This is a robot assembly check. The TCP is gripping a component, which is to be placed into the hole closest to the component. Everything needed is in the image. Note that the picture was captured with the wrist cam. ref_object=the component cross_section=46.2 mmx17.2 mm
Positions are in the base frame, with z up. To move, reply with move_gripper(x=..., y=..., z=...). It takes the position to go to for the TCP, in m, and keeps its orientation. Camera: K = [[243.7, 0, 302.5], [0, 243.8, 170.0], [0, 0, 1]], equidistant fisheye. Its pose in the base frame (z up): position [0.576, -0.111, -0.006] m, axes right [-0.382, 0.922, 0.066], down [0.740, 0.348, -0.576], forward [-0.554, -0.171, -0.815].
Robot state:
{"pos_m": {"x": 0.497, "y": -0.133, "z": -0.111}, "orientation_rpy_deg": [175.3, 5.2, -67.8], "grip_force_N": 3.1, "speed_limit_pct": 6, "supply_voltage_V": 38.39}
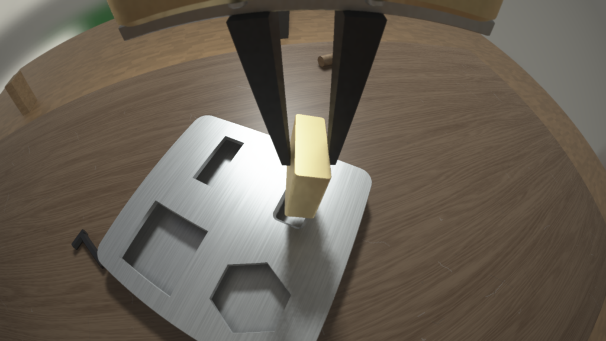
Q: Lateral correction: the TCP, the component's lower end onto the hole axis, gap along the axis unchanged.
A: move_gripper(x=0.491, y=-0.133, z=-0.111)
